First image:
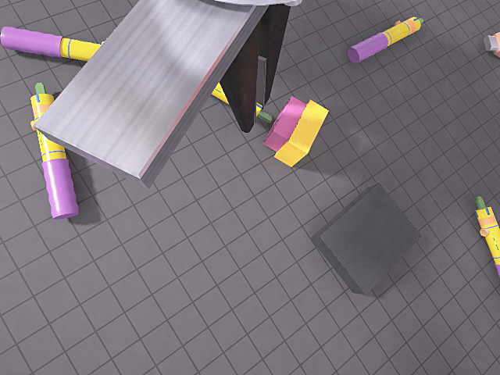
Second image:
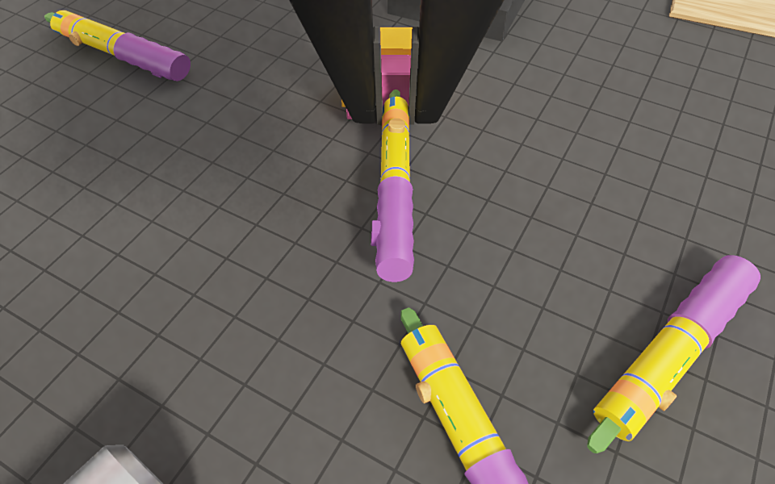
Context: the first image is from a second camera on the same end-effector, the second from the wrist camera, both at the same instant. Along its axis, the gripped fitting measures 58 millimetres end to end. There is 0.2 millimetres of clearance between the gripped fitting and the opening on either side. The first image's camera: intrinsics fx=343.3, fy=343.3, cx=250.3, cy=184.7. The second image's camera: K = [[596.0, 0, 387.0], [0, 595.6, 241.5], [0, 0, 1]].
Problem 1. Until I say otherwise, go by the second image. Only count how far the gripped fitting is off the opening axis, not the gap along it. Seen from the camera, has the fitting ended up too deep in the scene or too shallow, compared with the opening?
Too shallow
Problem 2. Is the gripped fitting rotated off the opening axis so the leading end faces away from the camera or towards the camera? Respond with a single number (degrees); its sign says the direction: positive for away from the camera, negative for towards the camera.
0
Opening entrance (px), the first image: [273, 126]
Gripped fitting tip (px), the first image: [271, 120]
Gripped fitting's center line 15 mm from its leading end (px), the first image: [242, 103]
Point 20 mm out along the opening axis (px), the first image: [235, 103]
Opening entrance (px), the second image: [395, 96]
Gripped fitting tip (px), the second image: [395, 92]
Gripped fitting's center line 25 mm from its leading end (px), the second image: [395, 159]
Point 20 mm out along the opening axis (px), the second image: [395, 148]
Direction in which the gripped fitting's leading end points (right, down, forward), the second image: [0.01, -0.80, 0.61]
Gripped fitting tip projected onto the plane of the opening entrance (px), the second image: [395, 87]
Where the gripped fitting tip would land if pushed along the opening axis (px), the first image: [275, 123]
